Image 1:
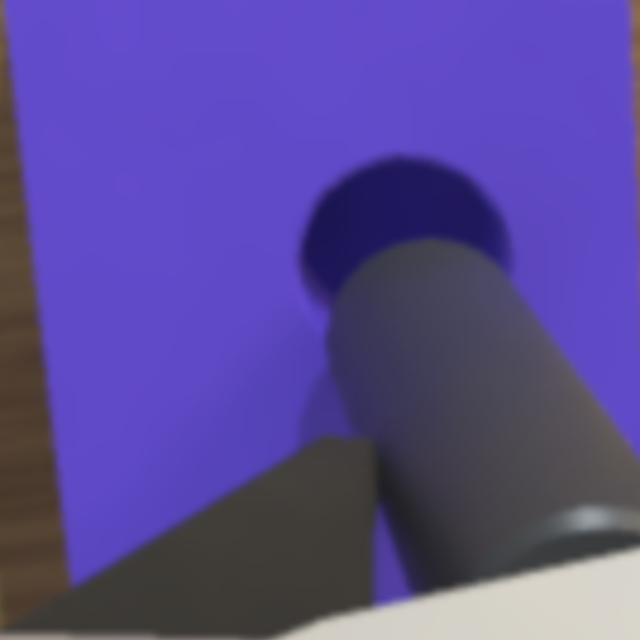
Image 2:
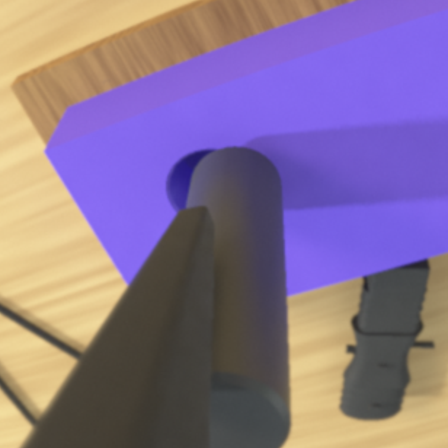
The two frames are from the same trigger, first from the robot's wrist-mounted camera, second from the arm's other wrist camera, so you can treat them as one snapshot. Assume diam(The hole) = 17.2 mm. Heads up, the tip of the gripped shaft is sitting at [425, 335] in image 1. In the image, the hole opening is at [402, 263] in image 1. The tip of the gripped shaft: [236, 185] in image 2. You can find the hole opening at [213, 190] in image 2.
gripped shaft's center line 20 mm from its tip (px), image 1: [467, 415]
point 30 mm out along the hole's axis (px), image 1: [427, 356]
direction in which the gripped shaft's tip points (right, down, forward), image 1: [-0.13, -0.29, 0.95]
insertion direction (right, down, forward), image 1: [-0.05, -0.25, 0.97]
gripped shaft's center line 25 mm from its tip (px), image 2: [231, 260]
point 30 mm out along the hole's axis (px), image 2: [198, 294]
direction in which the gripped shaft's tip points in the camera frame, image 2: [0.08, -0.52, 0.85]
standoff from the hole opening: 3.3 mm
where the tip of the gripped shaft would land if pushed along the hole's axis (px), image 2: [237, 176]
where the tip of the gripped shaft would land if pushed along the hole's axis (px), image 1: [422, 326]
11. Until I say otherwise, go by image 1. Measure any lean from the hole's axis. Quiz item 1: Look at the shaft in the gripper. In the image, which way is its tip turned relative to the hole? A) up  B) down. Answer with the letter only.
A
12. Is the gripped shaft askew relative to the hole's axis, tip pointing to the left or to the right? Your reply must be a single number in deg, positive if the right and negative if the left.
-5
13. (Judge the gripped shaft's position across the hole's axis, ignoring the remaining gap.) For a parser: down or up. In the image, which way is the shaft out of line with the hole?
down
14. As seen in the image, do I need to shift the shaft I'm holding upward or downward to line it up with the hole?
upward
